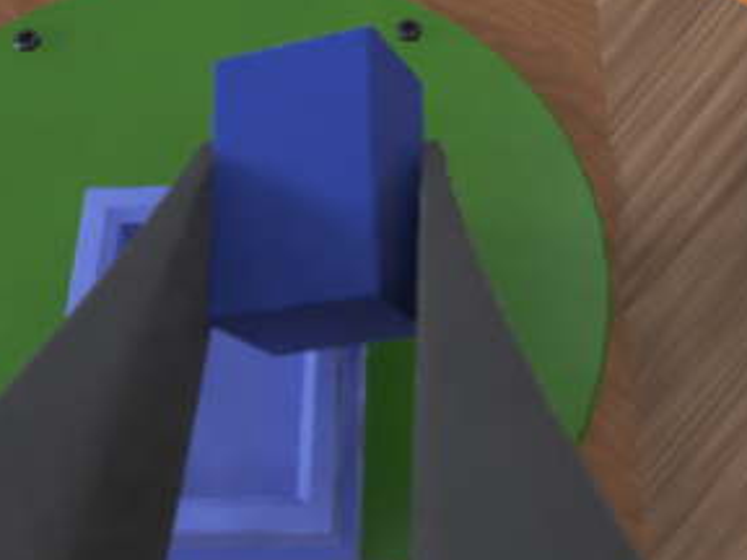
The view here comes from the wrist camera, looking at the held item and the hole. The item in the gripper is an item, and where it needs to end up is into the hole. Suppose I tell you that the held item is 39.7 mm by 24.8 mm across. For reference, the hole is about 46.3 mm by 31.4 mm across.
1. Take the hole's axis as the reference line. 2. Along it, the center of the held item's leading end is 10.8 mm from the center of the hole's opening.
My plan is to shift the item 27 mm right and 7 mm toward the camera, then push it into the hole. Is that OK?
No. That move goes the wrong way. Swing the item's back end 21 deg right and 4 deg away from the camera, pivoting on its leading end. Shift the item 27 mm left and 7 mm toward the camera. Then push it straight in.
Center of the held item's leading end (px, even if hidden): (351, 218)
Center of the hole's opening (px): (200, 345)
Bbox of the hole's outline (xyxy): [74, 212, 311, 495]
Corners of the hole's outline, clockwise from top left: (116, 216), (311, 212), (295, 491), (74, 495)
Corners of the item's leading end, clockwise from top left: (281, 116), (420, 87), (429, 331), (279, 353)
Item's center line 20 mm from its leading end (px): (289, 170)
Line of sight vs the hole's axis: 28 deg
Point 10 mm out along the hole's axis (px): (186, 315)
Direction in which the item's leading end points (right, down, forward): [0.35, 0.32, 0.88]
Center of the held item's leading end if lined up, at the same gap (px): (185, 313)
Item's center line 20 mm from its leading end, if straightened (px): (336, 142)
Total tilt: 21 deg
